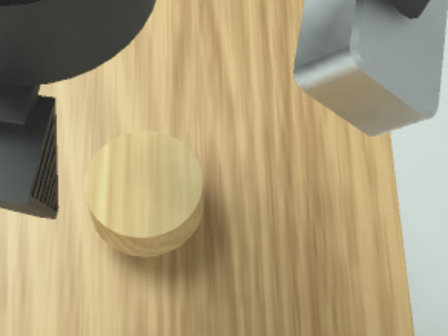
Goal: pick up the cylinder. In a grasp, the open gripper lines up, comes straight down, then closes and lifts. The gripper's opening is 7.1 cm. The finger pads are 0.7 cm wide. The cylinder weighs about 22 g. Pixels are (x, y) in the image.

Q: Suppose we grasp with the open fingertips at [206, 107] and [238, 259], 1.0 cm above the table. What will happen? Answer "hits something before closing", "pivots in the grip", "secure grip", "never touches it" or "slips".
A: never touches it
